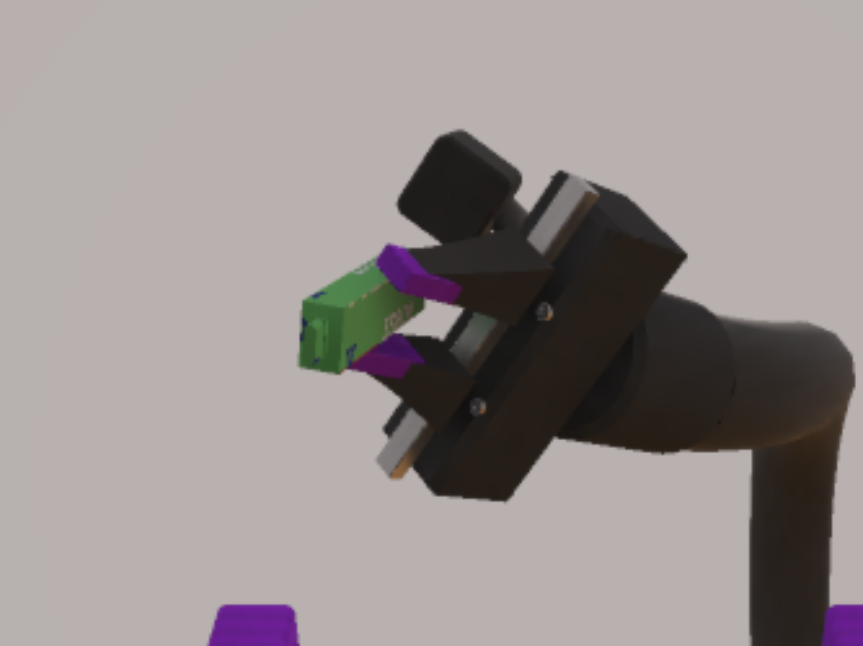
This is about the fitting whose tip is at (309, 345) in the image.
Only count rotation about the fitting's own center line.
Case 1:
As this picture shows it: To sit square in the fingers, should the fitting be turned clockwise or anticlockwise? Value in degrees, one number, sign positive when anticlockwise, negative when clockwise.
-27

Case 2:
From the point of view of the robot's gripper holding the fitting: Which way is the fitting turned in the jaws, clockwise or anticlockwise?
clockwise
